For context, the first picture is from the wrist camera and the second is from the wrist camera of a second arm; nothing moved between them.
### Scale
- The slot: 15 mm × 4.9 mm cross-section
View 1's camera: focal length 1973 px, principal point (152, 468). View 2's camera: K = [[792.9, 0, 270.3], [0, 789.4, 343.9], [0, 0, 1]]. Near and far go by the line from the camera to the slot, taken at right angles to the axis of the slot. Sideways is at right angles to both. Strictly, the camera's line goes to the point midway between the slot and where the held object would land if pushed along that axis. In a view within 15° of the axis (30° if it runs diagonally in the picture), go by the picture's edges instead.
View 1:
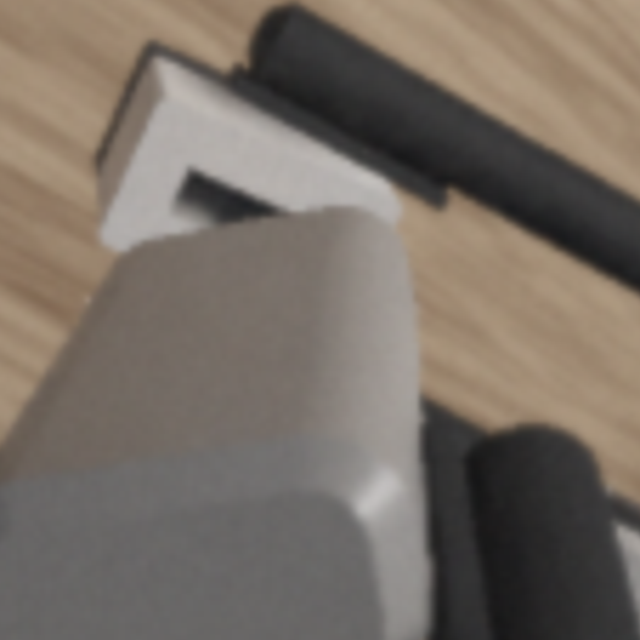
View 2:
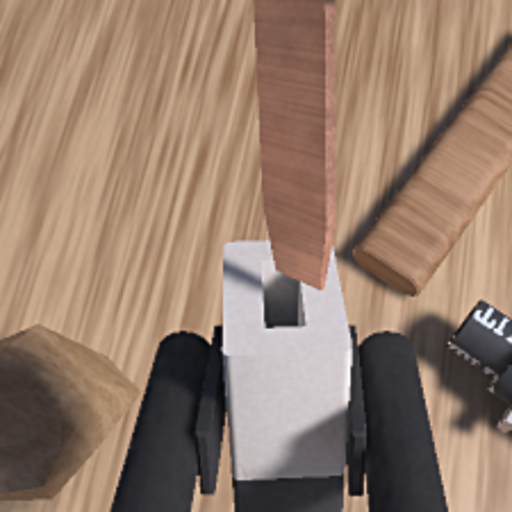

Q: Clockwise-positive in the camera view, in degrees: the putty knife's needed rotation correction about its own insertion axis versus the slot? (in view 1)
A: 36°
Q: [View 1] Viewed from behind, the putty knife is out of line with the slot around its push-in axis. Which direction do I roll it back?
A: Clockwise
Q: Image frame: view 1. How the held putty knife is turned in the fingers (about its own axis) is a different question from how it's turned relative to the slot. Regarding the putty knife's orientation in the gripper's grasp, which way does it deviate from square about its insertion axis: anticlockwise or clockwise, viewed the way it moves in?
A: Anticlockwise
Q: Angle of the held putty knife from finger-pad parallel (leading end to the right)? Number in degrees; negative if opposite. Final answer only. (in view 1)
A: 4
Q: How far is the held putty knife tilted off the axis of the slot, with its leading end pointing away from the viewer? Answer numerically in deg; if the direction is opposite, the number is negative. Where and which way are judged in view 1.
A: 7
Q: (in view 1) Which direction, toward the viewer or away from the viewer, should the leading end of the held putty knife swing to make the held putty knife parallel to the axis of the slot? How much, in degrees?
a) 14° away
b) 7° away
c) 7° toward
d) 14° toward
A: c
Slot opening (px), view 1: (251, 222)
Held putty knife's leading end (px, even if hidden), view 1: (283, 220)
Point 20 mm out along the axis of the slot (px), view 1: (273, 283)
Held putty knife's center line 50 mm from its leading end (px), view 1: (243, 365)
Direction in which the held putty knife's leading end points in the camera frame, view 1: [0.12, -0.31, 0.94]
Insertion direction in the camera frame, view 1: [-0.05, -0.37, 0.93]
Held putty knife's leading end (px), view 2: (299, 279)
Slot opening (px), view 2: (282, 291)
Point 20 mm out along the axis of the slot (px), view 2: (280, 141)
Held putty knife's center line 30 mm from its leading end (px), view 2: (292, 12)
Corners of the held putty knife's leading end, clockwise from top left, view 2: (275, 270), (279, 268), (324, 288), (320, 290)
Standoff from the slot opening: 3 mm
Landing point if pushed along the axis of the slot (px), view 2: (299, 300)
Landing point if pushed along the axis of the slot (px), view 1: (279, 211)
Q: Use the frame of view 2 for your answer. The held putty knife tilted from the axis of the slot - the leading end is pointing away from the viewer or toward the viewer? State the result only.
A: Toward
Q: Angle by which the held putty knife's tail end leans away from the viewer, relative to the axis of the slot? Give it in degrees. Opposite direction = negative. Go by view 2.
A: 10
